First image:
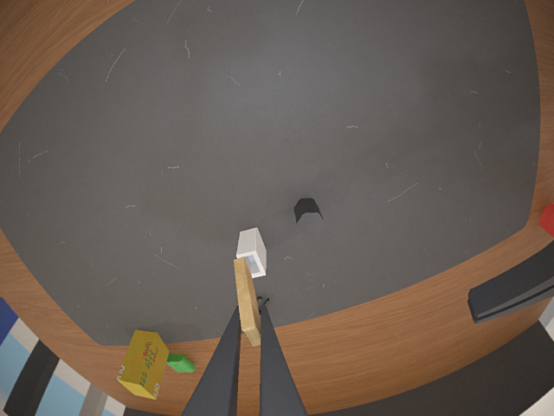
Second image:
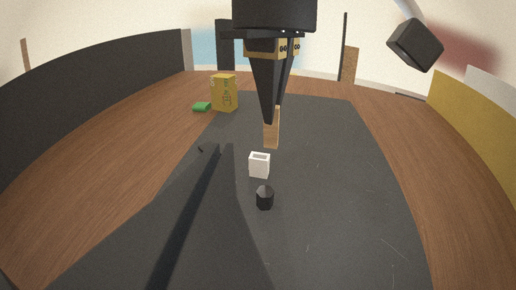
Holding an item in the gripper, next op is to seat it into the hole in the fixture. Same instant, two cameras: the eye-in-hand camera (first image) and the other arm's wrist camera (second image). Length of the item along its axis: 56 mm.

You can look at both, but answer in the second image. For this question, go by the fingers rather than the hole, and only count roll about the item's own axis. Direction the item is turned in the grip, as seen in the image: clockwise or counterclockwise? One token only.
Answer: counterclockwise

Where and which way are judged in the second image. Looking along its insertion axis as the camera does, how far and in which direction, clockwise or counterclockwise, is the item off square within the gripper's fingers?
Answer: It's 16.2° counterclockwise off square in the fingers.

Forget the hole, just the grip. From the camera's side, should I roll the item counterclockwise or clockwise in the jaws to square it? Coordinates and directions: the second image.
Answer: clockwise

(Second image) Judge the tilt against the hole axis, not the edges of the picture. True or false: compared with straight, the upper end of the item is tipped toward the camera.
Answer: True

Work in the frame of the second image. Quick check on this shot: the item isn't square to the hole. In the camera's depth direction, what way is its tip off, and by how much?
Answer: Away from the camera, 10.0°

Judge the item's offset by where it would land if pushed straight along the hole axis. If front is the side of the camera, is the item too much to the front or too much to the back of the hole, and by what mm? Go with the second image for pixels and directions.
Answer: Too much to the front, 2 mm.

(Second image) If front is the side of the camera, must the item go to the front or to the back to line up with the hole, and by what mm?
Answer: To the back, 2 mm.

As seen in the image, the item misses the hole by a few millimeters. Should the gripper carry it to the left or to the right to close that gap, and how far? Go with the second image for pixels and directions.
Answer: To the left, 13 mm
